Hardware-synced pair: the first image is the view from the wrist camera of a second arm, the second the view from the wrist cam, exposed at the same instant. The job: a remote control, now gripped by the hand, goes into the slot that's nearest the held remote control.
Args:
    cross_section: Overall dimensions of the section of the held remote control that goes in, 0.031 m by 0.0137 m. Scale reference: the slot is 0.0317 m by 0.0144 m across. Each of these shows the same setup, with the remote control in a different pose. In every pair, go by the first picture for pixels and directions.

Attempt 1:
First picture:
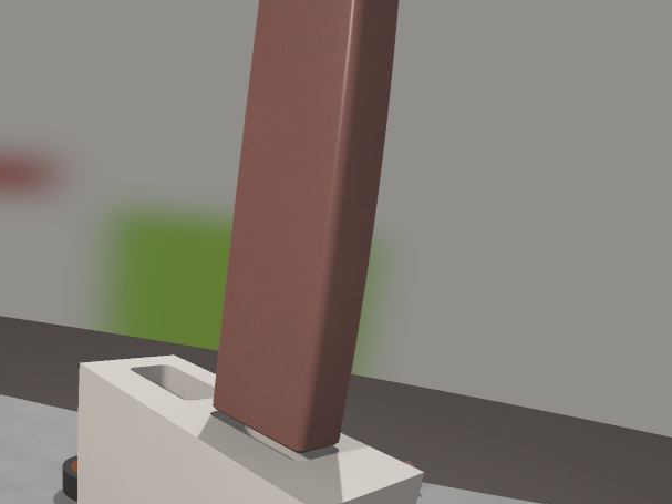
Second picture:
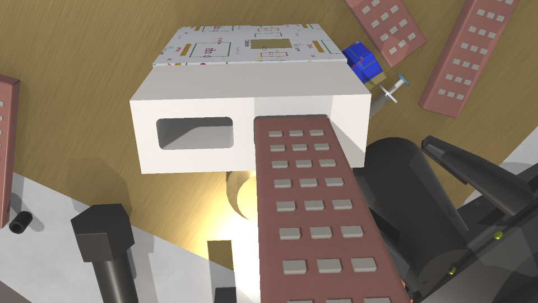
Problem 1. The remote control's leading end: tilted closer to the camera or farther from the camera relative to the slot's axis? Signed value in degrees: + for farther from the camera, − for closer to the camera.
0
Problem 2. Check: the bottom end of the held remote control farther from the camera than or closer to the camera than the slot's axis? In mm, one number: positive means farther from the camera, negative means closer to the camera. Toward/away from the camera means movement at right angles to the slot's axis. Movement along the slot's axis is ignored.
0.0

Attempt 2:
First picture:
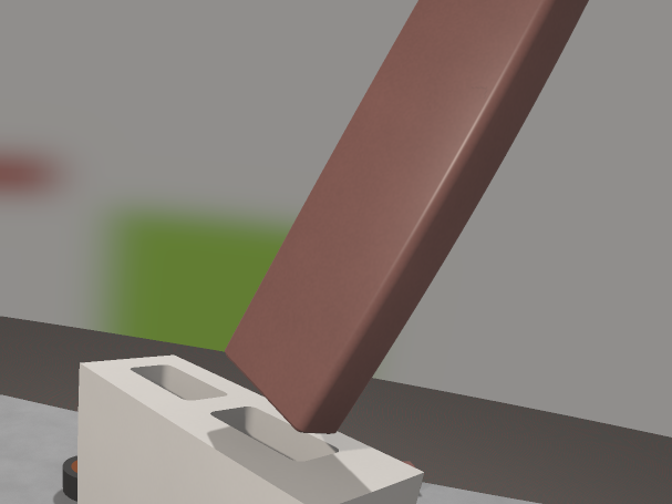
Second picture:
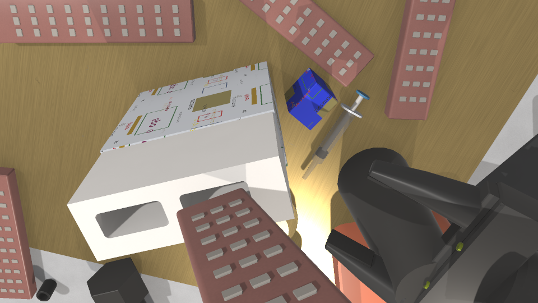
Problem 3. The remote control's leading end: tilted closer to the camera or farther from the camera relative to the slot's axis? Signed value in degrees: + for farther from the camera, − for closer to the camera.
5
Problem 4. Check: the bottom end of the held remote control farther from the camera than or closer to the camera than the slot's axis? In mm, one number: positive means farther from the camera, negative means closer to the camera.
0.3
